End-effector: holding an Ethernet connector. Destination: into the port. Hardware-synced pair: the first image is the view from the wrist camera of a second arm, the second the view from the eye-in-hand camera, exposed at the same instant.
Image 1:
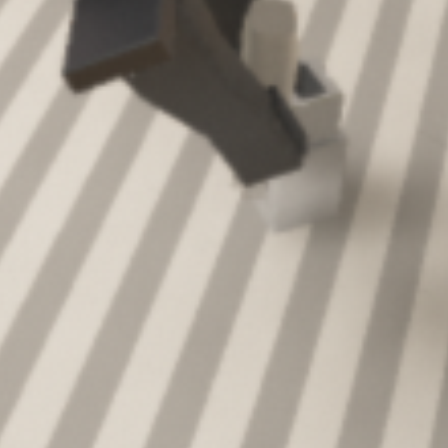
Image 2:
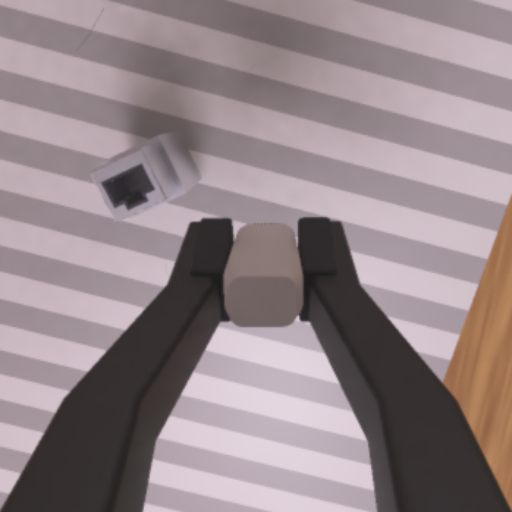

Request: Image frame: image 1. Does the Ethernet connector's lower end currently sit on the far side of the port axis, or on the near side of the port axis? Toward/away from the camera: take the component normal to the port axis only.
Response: near side
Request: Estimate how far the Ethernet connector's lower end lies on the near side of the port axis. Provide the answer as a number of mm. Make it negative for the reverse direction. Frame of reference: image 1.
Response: 42.2
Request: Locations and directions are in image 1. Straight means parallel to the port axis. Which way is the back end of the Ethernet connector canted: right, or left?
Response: It's canted right.
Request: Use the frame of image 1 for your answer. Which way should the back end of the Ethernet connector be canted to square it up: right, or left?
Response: It should be canted left.
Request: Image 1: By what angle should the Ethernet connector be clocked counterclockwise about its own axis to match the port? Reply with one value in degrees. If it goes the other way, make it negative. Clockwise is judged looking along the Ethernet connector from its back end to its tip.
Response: 24
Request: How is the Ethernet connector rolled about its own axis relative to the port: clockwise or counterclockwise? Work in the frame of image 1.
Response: clockwise
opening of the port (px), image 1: (303, 81)
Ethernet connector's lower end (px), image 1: (252, 183)
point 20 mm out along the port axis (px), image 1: (309, 24)
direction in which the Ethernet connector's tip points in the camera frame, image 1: [-0.12, 0.80, 0.59]
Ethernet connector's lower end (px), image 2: (266, 233)
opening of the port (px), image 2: (128, 186)
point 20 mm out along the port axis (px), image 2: (103, 199)
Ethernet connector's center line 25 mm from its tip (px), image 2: (265, 257)
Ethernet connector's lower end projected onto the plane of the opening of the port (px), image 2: (267, 232)
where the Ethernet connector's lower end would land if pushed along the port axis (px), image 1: (252, 187)
